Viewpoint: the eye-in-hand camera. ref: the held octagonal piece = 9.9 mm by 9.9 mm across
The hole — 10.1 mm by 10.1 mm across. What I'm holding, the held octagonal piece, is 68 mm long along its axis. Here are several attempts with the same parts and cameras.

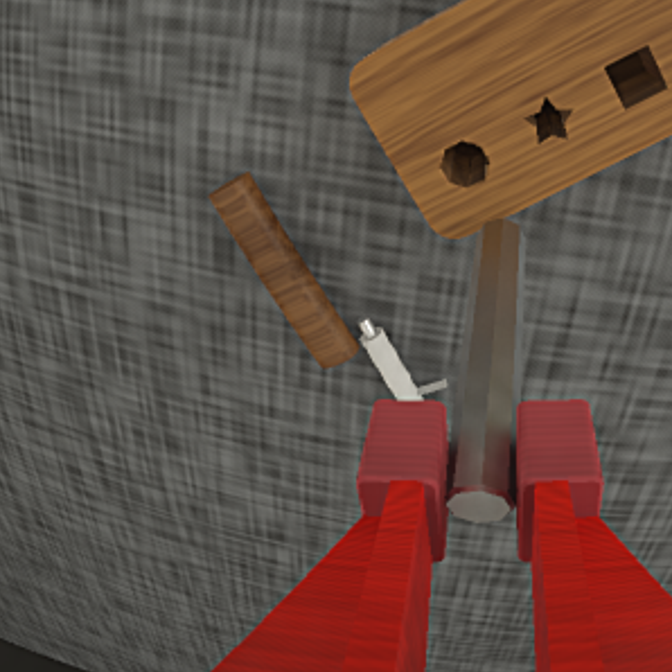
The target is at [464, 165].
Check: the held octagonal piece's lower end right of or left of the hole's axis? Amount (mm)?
right, 9 mm
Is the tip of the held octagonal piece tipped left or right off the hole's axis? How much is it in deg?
right, 2°
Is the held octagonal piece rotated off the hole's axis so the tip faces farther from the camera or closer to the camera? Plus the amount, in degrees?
closer, 11°
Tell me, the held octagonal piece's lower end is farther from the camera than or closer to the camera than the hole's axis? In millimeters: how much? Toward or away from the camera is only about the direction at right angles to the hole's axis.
farther, 14 mm
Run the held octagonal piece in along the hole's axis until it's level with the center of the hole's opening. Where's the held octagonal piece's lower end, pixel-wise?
[501, 228]

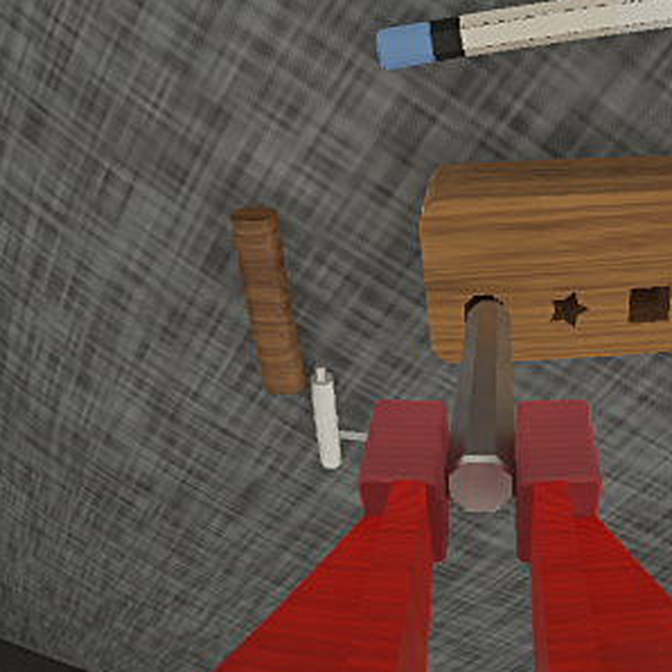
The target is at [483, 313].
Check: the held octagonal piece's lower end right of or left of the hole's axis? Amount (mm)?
right, 1 mm
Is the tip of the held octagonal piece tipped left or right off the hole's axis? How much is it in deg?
right, 1°
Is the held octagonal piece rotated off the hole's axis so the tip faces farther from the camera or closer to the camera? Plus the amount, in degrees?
farther, 13°
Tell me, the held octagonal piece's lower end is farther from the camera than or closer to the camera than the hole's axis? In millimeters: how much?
closer, 4 mm
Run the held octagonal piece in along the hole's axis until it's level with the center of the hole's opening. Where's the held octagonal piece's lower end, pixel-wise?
[489, 300]

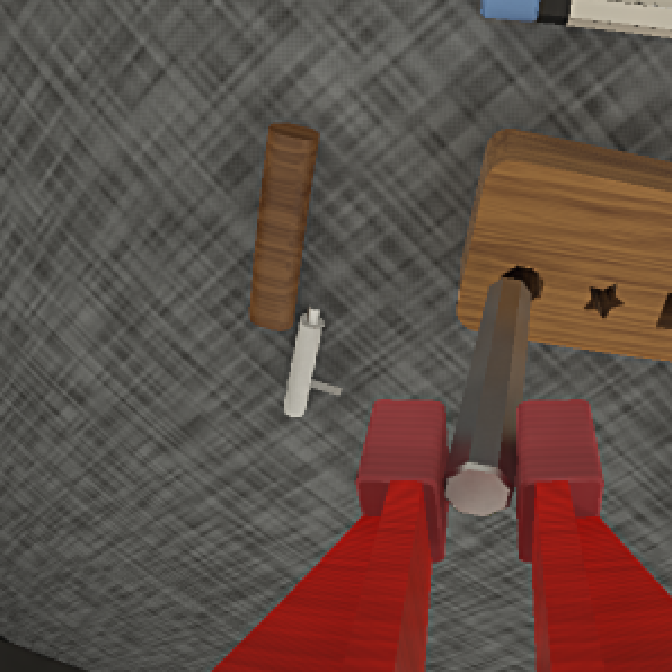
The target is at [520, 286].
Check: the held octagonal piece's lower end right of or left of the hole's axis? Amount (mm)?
left, 3 mm
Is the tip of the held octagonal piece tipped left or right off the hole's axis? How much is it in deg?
right, 4°
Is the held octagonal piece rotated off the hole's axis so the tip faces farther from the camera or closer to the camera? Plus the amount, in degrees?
farther, 7°
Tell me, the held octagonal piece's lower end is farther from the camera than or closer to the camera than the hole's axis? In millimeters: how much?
closer, 1 mm
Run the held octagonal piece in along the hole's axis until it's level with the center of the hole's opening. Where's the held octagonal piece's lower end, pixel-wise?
[508, 283]

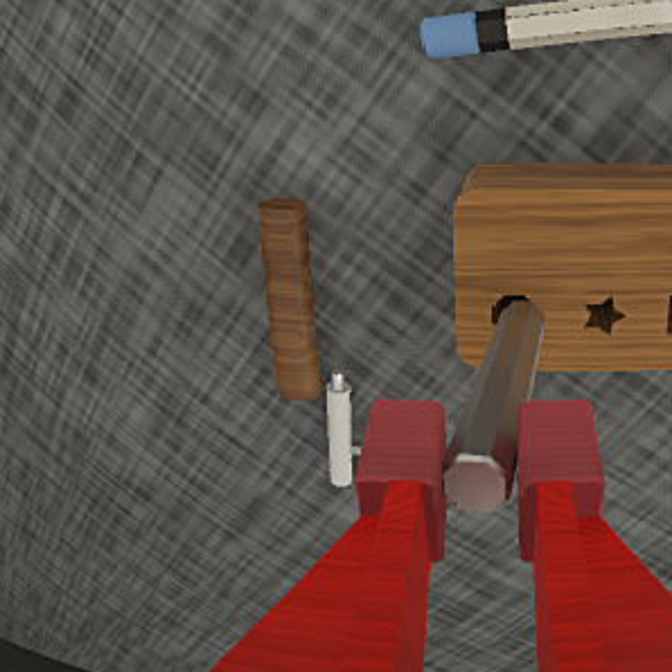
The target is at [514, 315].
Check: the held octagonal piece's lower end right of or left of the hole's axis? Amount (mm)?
right, 2 mm
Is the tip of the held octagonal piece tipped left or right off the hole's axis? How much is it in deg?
right, 4°
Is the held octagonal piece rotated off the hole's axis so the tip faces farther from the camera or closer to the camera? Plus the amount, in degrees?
farther, 6°
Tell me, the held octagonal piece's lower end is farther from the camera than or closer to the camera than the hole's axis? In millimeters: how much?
0 mm
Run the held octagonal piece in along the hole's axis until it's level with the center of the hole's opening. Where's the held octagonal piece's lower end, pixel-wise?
[523, 316]

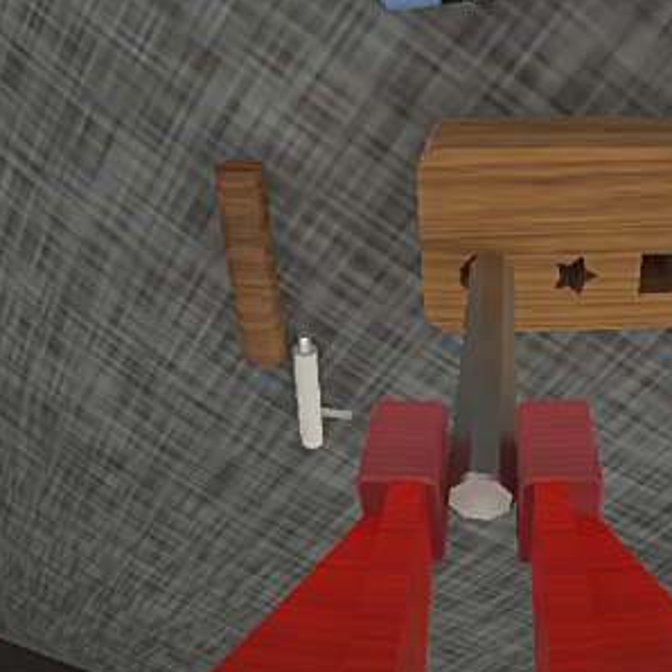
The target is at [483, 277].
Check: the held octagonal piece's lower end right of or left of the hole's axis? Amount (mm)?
right, 2 mm
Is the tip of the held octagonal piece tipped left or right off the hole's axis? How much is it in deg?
right, 1°
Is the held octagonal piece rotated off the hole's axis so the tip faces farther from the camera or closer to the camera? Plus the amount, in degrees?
0°
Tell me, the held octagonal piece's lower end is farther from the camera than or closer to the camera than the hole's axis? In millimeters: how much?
closer, 2 mm
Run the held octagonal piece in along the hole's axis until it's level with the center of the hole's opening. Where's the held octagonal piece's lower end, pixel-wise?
[491, 269]

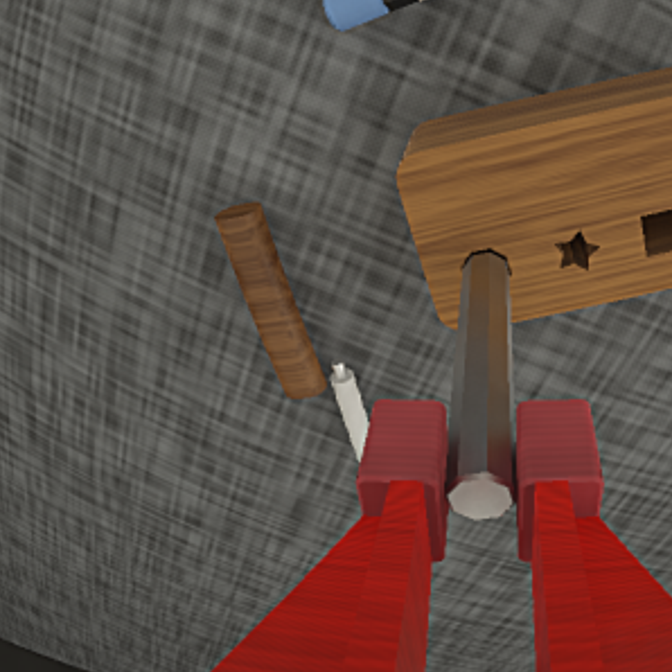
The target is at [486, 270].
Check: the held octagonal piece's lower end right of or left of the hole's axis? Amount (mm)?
0 mm
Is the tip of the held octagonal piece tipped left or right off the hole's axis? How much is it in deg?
0°
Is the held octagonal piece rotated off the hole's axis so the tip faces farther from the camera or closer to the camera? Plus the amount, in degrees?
0°
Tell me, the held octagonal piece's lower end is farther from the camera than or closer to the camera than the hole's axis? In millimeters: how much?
0 mm
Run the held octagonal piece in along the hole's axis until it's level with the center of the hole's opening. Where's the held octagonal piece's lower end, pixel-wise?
[486, 270]

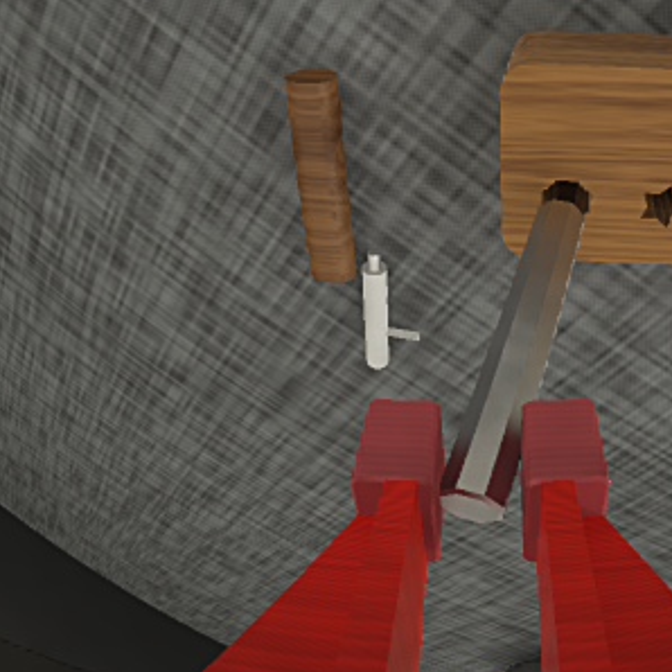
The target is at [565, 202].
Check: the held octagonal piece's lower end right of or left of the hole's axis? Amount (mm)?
left, 1 mm
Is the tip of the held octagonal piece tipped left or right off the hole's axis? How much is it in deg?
right, 8°
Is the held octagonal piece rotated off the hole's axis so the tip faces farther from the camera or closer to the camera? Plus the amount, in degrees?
closer, 8°
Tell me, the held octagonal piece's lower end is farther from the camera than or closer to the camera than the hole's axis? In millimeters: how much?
farther, 2 mm
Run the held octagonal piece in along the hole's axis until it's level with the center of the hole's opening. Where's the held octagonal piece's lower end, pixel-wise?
[561, 209]

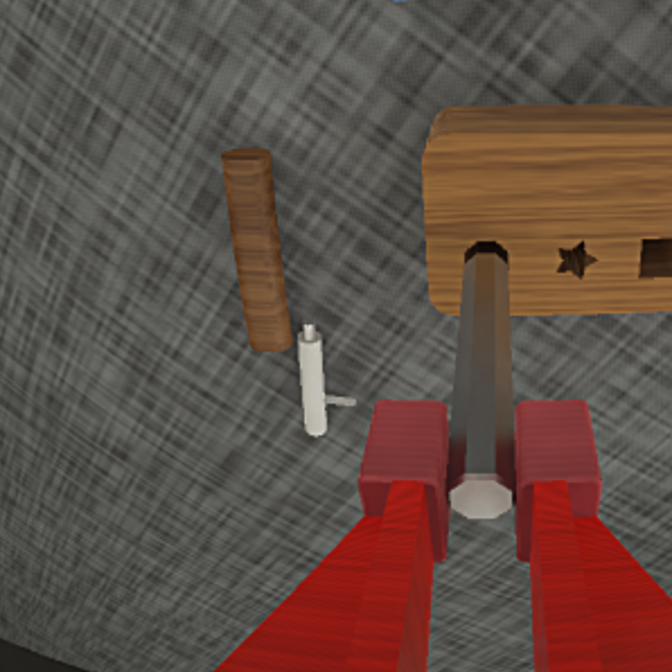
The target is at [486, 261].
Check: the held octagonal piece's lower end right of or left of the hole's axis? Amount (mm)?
0 mm
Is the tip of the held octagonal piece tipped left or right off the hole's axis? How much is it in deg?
0°
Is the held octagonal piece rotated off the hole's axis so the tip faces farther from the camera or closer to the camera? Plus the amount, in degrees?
0°
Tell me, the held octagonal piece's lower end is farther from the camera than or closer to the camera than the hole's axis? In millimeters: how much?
0 mm
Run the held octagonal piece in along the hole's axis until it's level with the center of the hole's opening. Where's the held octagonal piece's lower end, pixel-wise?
[486, 261]
